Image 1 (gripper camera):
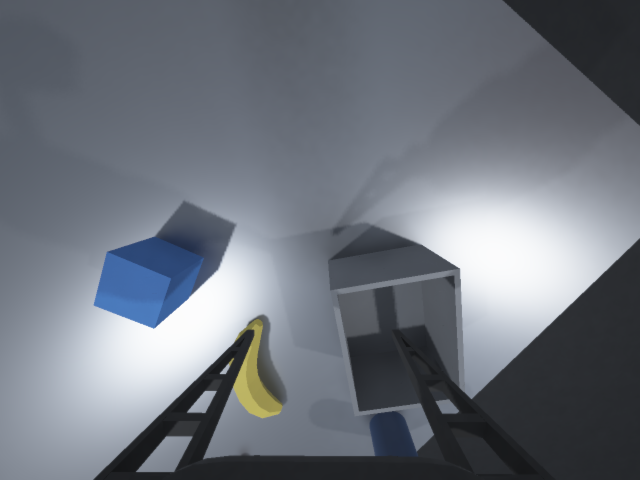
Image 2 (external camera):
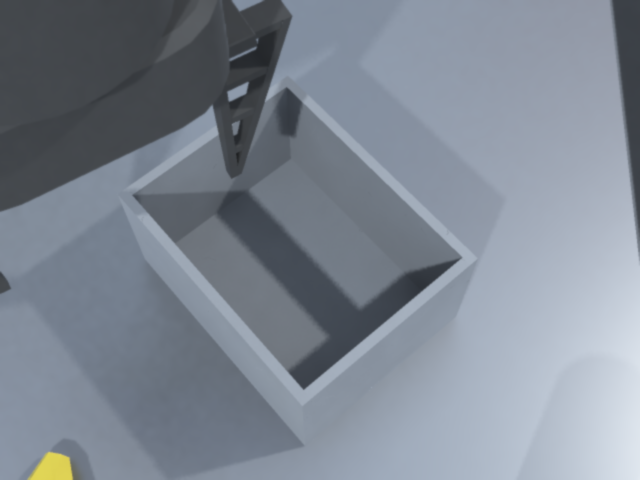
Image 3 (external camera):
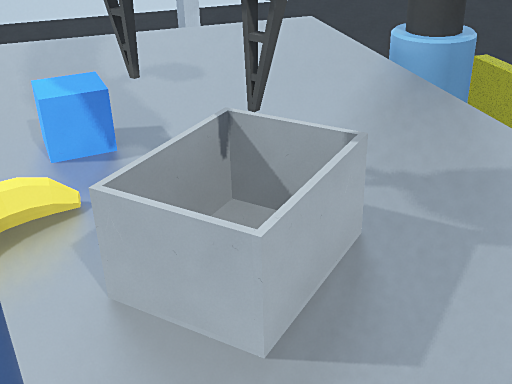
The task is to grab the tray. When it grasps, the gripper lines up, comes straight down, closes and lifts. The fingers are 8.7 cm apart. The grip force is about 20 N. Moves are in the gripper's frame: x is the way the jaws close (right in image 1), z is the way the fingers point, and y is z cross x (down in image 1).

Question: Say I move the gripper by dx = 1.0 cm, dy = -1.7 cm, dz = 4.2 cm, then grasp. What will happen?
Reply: It's held firmly, and lifts cleanly.

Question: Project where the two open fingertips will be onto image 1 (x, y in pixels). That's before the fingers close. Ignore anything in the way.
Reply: (281, 279) and (390, 279)

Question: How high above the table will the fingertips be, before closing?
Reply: 3.1 cm
